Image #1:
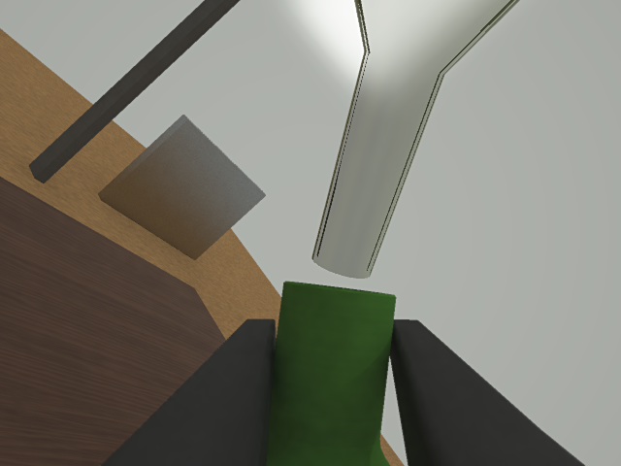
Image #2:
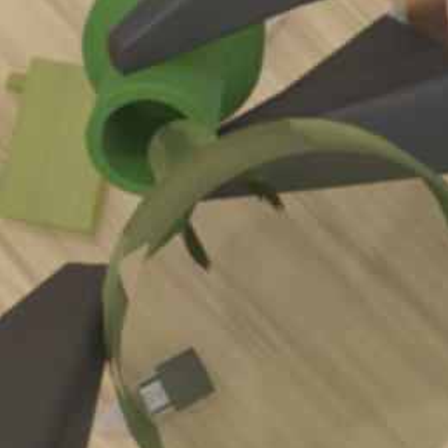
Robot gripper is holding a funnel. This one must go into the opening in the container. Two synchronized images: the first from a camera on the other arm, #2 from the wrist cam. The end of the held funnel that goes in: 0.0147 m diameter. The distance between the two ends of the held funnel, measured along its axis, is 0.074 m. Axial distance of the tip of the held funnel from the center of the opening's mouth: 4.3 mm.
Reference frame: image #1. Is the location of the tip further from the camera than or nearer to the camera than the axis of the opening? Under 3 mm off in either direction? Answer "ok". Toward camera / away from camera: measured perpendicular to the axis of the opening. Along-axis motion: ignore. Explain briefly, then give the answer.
Image #1: tip at (341, 265), opening at (339, 287)
Image #2: tip at (182, 152), opening at (149, 143)
Let g be the gap along the axis, d the offset away from image #1's camera, and s the offset to the right in image #1
s ≈ -0.3 mm
In image #1 it looks 4.2 mm out along the axis: 1.0 g + 0.01 d = 4.2
In image #2 it looks 5.8 mm across the axis (right is positive): -0.92 d - 0.39 s = 5.8
Solving: g = 4.3 mm, d = -6.2 mm
So: nearer
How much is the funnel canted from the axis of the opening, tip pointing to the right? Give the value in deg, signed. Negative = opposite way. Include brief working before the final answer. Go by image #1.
Tip at (341, 265)
30 mm back along its center line: (389, 112)
If it were straight, that would be at (359, 113)
The difference has a component of 27.6 px to the right
At about 5.35 px/mm, that's 27.6 / 5.35 = 5.2 mm
Its rear end leans asin(5.2 / 30) = 10° that way, so its tip points to the left
So: -10
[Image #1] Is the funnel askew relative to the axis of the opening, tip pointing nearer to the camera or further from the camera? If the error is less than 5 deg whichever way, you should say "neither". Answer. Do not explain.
further
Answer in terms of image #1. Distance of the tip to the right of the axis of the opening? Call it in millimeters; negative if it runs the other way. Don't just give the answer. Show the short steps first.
Tip at (341, 265), opening at (339, 287)
Gap along the axis ≈ 4.3 mm
Pushed straight in, it lands at (338, 288)
Its miss has a component of 1.3 px to the left
Scale that way ≈ 5.09 px/mm
Offset = 1.3 / 5.09 = 0.3 mm
So: -0.3
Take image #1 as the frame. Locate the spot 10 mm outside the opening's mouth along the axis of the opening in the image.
(345, 238)
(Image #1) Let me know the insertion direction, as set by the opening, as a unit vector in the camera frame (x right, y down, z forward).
[-0.13, 0.99, -0.08]
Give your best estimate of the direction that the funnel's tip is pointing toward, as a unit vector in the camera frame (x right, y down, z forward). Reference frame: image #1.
[-0.27, 0.93, 0.25]
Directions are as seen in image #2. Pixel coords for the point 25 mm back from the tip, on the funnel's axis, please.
(213, 196)
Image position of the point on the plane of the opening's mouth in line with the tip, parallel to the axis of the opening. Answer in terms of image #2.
(184, 140)
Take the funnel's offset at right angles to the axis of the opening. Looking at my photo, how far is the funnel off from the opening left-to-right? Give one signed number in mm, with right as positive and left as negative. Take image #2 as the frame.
+5.9 mm
